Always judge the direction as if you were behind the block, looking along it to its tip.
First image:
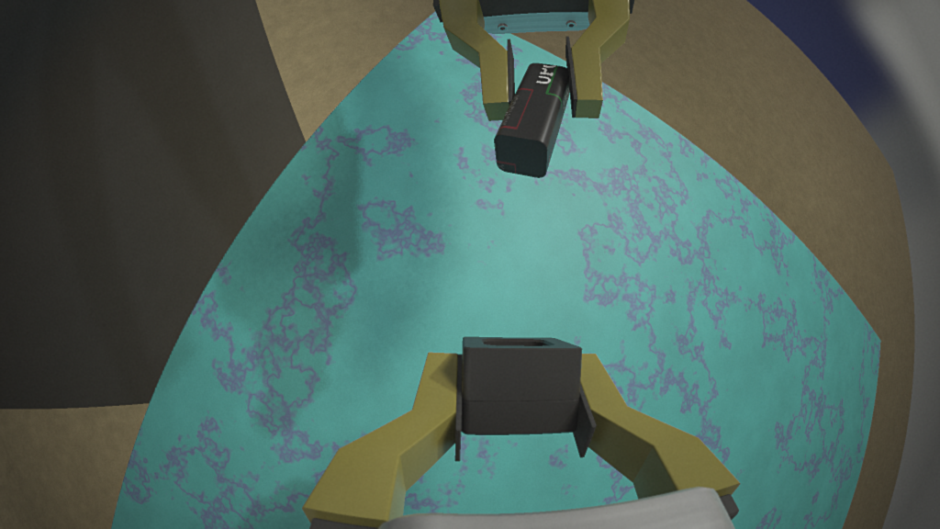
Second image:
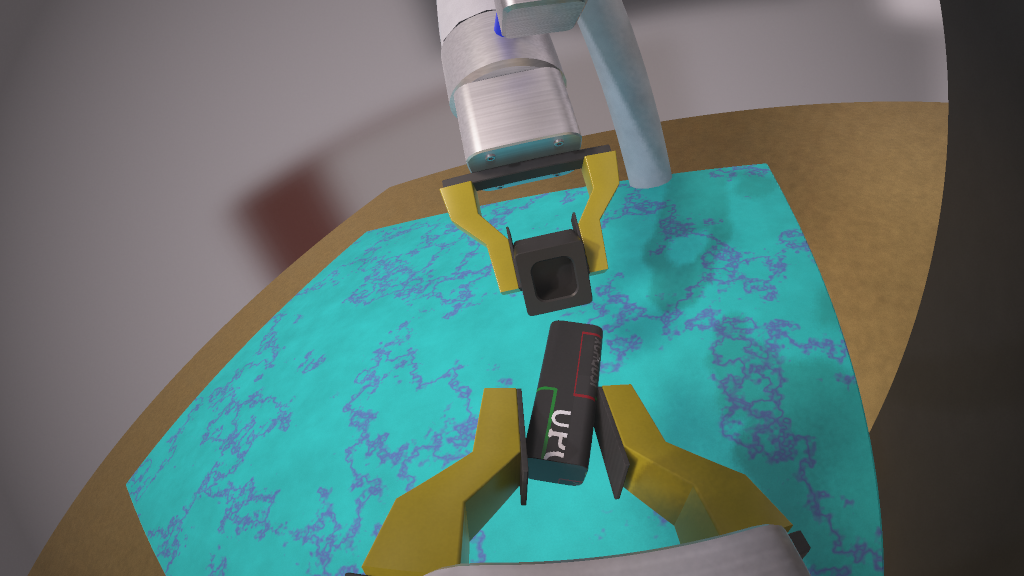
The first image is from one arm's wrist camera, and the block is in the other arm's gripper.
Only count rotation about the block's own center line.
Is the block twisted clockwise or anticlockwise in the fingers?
anticlockwise

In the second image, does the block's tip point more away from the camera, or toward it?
away

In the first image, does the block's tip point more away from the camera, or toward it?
toward

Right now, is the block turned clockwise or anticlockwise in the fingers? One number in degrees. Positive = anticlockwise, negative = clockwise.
3
